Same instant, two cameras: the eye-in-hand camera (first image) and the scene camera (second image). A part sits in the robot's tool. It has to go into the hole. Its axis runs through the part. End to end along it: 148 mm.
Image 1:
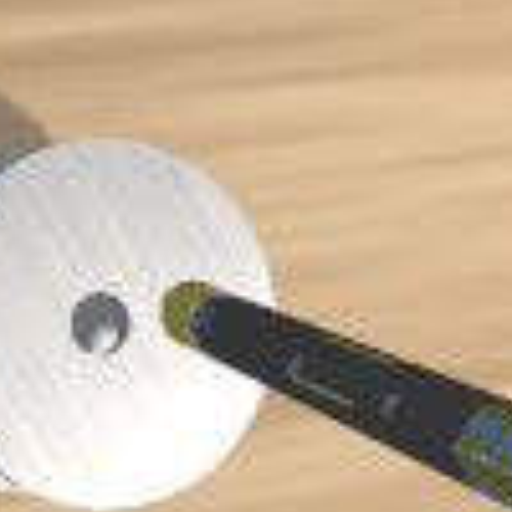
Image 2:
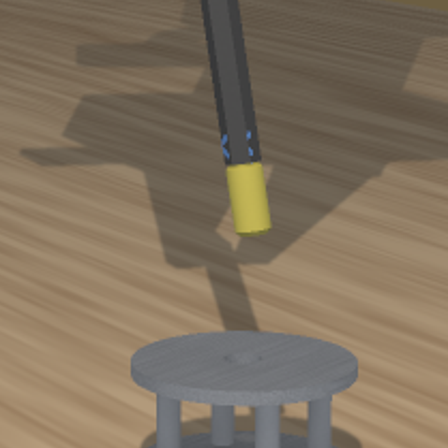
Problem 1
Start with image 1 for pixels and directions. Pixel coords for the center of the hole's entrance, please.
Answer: (100, 324)
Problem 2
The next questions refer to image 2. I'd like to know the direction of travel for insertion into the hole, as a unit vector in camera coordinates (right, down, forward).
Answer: [-0.04, 0.96, 0.27]
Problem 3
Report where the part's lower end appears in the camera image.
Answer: (254, 234)
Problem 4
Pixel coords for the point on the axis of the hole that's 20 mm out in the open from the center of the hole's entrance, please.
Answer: (243, 264)
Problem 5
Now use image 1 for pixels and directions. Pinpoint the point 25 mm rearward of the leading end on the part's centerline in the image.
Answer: (245, 336)
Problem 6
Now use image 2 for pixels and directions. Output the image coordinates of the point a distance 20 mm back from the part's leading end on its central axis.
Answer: (239, 137)
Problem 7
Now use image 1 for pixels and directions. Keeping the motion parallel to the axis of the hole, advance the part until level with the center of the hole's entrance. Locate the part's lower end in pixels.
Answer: (105, 308)
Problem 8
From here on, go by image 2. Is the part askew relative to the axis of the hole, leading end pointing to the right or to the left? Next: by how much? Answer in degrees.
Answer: right, 9 degrees
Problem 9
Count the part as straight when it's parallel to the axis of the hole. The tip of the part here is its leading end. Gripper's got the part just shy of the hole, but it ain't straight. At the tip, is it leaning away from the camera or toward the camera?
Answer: Toward
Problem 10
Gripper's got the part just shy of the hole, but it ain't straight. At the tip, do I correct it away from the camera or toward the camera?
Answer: Away
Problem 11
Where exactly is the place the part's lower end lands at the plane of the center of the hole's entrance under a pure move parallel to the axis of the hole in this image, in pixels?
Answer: (252, 358)
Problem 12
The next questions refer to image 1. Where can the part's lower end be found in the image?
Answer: (189, 311)
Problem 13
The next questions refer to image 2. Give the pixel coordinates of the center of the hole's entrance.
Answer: (242, 358)
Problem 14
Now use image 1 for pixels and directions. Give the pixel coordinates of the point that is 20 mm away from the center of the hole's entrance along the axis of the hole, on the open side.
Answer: (163, 327)
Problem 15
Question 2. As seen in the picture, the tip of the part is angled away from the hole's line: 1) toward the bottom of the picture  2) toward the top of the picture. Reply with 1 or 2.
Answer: 2
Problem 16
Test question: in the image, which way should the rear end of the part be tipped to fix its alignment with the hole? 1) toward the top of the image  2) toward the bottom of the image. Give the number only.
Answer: 1
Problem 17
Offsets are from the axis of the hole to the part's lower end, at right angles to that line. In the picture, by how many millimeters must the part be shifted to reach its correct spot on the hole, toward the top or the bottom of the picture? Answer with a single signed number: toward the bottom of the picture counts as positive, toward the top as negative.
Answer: +2 mm
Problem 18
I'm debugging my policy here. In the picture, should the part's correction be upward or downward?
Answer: Downward
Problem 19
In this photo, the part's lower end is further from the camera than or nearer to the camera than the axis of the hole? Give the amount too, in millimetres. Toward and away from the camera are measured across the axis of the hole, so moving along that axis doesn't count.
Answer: further, 1 mm
